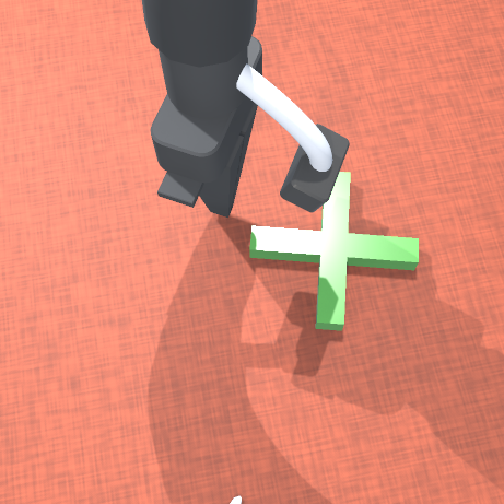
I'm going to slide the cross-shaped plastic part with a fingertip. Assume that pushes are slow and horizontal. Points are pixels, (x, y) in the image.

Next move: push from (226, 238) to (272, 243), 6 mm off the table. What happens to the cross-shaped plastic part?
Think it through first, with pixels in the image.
In the image, it goes mostly right.
The center of mass is at (333, 248).
The push's line passes through the center of mass.
Pushing right, through the center of mass, slides it with almost no turn.
Answer: It slides along with almost no turn.
